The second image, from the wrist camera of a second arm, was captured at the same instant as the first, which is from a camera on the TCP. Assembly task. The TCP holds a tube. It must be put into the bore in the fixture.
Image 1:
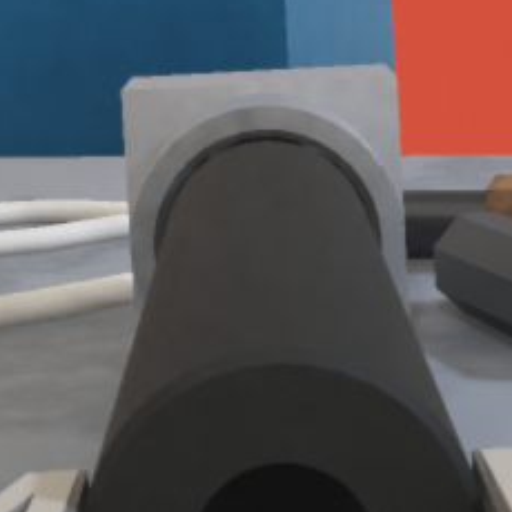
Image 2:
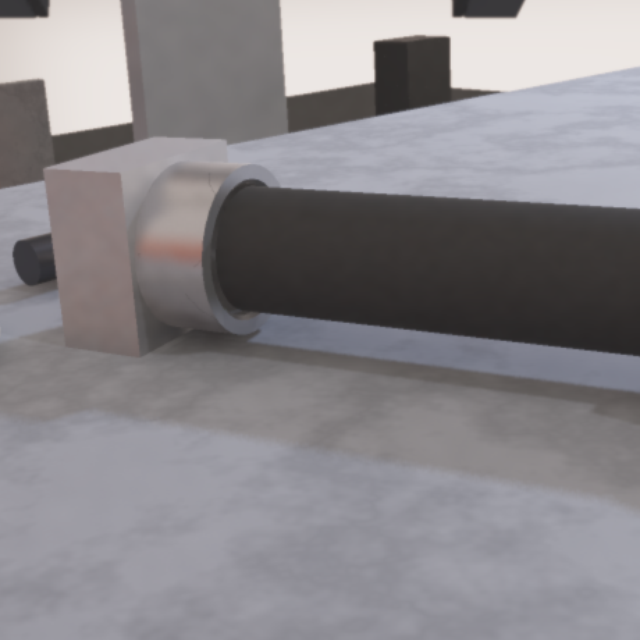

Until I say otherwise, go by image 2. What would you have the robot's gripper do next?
It's lined up and straight, so guide it straight in.

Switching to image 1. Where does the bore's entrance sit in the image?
(267, 243)

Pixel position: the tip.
(267, 241)

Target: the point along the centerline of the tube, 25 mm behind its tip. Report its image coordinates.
(269, 272)

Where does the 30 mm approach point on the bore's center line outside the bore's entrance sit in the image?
(269, 281)

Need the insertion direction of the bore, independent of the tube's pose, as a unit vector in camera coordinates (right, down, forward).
[0.02, -0.02, 1.00]

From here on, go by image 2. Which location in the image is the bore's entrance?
(249, 249)

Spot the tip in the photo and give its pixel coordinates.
(250, 248)

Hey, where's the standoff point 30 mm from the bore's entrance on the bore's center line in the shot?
(342, 258)

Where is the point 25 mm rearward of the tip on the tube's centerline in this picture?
(326, 255)

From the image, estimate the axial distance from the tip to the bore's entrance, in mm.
0.2

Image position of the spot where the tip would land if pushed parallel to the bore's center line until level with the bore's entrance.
(249, 248)

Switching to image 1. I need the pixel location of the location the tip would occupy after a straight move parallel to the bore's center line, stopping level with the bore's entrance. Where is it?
(267, 241)

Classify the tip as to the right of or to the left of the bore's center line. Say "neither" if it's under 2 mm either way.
neither

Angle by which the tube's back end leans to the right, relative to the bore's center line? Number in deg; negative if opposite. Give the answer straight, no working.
0
